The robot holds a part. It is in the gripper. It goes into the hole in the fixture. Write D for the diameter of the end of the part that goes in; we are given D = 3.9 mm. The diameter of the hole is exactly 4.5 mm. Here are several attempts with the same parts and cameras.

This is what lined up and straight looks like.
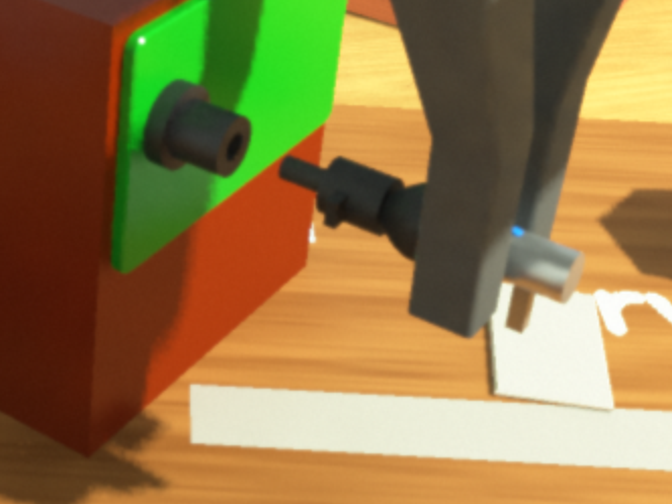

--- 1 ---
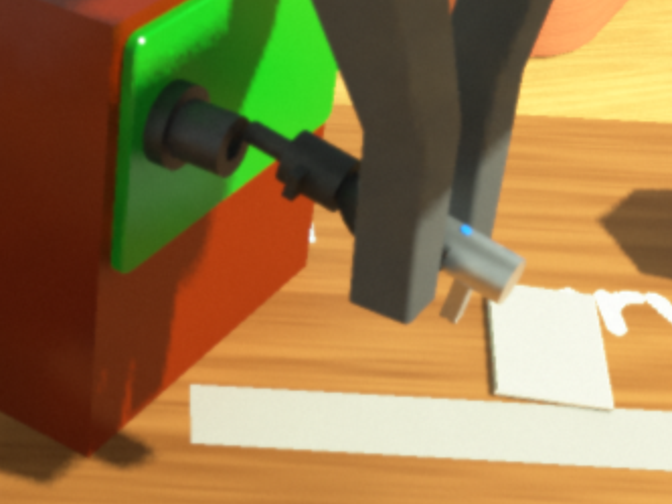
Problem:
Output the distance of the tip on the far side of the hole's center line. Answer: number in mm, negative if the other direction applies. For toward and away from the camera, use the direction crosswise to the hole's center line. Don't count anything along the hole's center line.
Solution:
2

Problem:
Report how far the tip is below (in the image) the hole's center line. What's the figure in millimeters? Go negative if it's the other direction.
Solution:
-3

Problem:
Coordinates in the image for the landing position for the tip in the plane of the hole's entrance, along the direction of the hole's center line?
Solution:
(246, 129)

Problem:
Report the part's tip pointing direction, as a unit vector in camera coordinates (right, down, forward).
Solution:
[-0.78, -0.47, 0.41]

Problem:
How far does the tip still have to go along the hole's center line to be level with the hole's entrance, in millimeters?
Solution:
0 mm

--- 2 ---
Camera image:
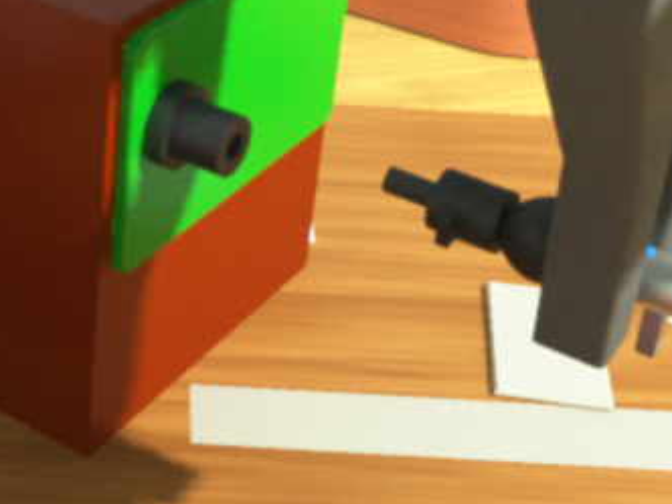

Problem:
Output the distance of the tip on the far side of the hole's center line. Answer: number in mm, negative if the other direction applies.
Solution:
-8

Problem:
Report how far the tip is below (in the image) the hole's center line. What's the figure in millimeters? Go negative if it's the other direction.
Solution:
-4

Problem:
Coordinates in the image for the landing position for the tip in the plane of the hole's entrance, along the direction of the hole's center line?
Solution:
(221, 115)

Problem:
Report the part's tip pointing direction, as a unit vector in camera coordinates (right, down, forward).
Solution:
[-0.81, -0.32, 0.50]

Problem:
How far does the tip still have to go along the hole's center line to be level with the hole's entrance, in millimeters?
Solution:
28 mm

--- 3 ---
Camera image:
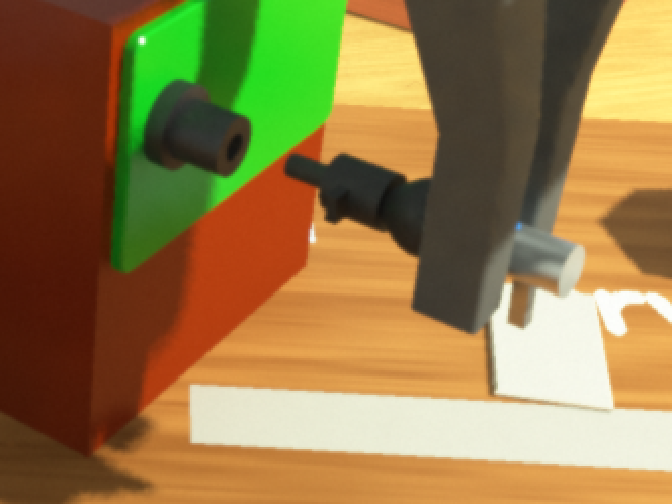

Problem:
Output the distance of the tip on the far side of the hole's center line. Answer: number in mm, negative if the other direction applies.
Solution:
1

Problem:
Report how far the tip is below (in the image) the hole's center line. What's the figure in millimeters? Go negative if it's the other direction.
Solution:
-1

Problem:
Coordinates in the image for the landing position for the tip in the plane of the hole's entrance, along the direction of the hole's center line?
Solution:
(239, 144)

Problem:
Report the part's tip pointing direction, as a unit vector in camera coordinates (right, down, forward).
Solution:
[-0.76, -0.30, 0.58]

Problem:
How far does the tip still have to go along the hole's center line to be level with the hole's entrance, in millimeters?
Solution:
9 mm

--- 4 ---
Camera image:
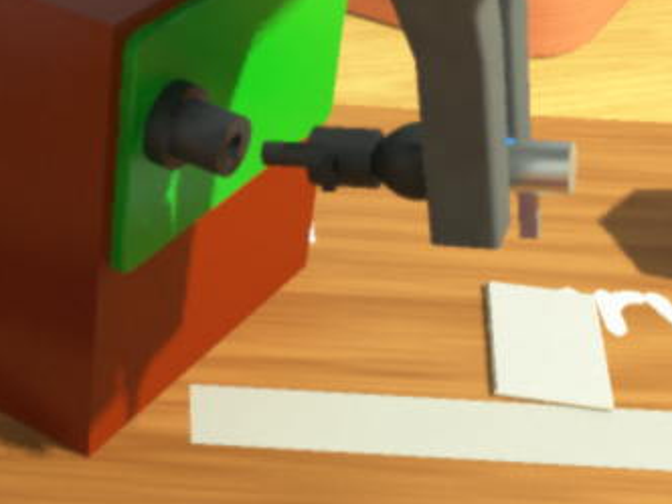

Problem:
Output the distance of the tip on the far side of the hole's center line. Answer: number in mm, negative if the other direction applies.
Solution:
1

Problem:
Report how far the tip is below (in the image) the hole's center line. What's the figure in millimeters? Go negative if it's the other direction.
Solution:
-1

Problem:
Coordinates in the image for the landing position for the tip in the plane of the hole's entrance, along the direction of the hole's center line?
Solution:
(239, 143)

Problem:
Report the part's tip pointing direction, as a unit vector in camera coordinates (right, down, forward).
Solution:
[-0.91, -0.04, 0.42]

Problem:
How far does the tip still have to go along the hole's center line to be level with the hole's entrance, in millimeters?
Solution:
4 mm

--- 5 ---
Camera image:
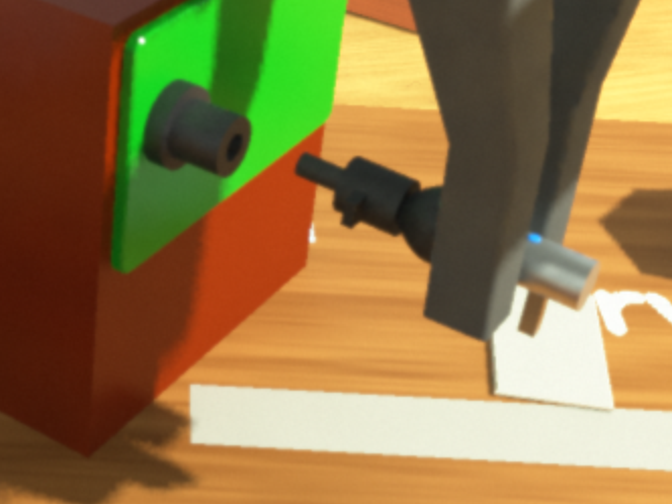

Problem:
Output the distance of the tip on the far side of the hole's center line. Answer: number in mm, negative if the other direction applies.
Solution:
2

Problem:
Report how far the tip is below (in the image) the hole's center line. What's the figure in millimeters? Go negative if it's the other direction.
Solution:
-1

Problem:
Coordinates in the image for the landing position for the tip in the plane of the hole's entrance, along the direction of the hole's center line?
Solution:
(242, 141)

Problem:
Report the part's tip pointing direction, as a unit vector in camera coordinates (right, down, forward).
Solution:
[-0.81, -0.36, 0.46]

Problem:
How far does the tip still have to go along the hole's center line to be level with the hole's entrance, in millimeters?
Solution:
10 mm

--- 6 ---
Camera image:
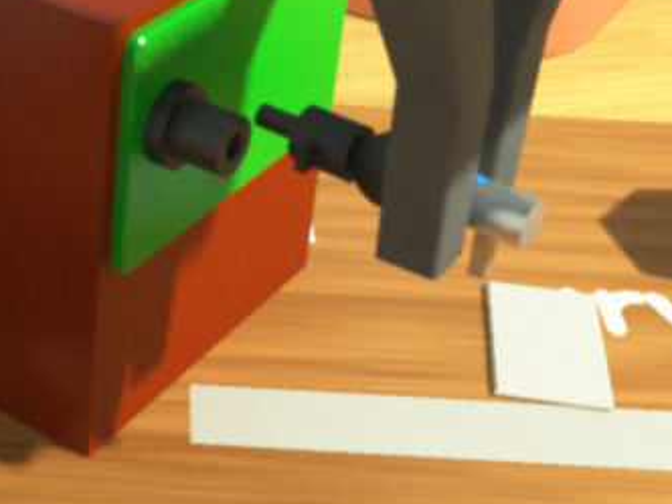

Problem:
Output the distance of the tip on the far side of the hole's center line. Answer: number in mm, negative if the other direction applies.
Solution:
3

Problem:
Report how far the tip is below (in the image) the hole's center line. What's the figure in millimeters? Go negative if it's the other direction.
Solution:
-6

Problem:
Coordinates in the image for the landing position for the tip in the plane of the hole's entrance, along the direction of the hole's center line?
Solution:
(256, 112)

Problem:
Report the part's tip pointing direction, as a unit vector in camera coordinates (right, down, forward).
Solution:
[-0.77, -0.34, 0.53]

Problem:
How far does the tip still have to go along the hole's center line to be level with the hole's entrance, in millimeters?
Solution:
1 mm

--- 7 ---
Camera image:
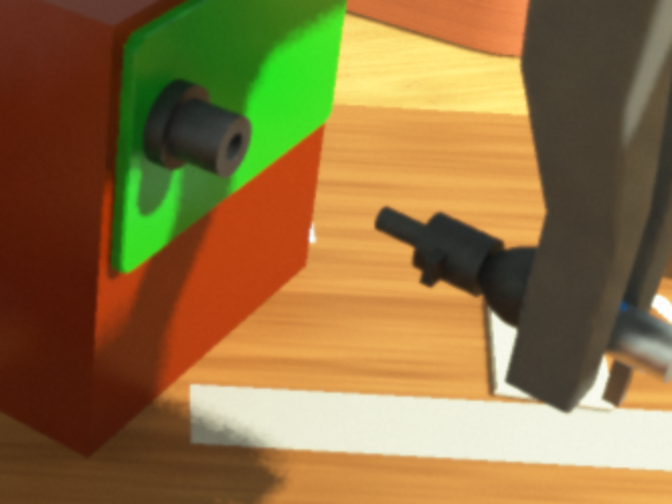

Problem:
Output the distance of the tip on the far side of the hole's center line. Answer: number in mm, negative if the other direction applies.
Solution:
3

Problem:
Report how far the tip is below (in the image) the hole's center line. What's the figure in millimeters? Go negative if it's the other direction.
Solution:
2

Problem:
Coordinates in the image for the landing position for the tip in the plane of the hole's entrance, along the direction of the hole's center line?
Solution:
(237, 161)

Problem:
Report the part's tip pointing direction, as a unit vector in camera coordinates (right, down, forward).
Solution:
[-0.78, -0.38, 0.51]

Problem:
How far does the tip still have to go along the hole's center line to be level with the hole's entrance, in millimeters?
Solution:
25 mm
